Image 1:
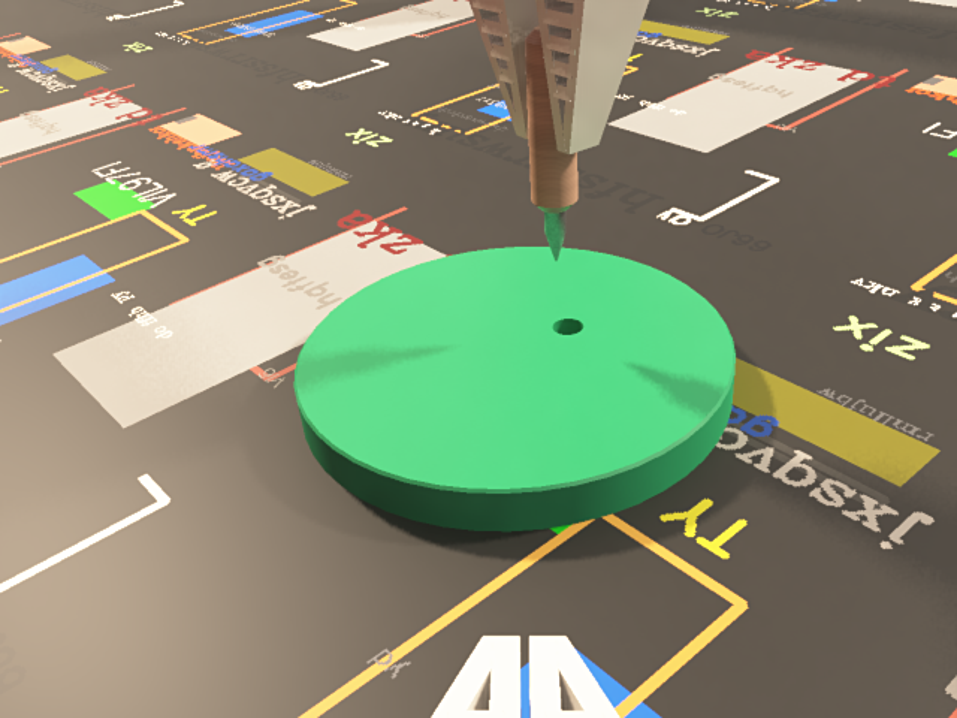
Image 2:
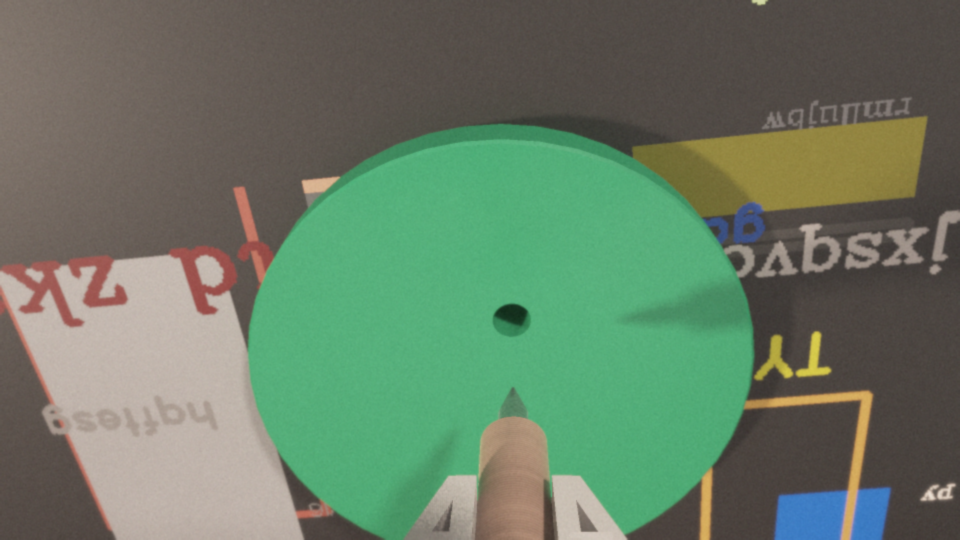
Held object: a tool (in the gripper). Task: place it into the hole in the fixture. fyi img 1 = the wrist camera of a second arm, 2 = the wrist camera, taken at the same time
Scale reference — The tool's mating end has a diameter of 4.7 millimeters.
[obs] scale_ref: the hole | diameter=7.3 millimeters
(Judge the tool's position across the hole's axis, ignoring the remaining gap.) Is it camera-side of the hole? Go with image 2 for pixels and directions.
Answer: No.
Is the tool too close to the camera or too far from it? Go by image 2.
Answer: Too far
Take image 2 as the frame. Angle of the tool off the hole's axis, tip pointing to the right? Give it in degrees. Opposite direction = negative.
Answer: +1
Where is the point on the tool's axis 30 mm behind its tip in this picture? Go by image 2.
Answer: (514,520)
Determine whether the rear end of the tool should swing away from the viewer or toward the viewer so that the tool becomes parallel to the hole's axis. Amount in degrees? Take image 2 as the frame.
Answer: away, 2°
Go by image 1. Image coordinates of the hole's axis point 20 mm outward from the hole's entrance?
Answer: (565,249)
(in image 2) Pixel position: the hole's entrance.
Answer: (511,320)
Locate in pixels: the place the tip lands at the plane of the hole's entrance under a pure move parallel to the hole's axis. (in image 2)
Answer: (510,331)
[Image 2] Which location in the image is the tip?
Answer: (513,388)
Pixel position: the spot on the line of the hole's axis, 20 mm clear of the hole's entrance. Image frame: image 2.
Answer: (514,382)
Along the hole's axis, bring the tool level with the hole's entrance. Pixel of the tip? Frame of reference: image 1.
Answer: (558,330)
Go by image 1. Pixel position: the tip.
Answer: (556,260)
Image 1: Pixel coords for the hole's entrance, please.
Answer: (567,326)
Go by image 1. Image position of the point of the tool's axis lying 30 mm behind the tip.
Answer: (552,128)
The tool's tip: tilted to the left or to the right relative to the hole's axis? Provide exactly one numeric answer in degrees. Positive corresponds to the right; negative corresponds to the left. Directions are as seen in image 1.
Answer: -1
